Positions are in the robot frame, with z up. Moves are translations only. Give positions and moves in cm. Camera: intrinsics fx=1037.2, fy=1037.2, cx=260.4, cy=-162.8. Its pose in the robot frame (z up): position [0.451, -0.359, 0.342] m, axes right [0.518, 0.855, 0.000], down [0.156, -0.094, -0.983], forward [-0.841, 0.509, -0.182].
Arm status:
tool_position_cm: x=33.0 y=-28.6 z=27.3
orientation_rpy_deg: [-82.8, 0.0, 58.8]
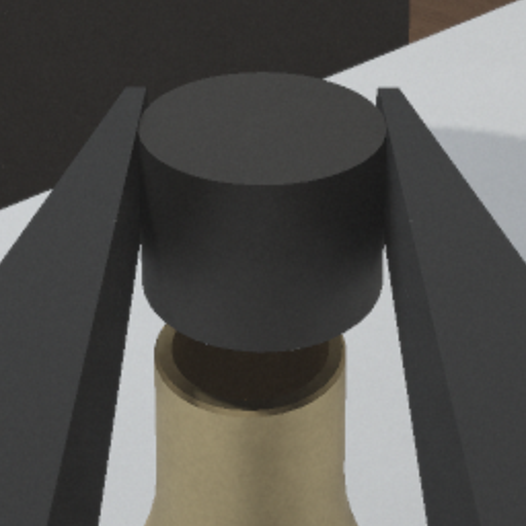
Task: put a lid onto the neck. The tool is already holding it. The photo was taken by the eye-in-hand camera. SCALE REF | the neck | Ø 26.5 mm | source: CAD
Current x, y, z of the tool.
x=33.0 y=-28.6 z=27.3
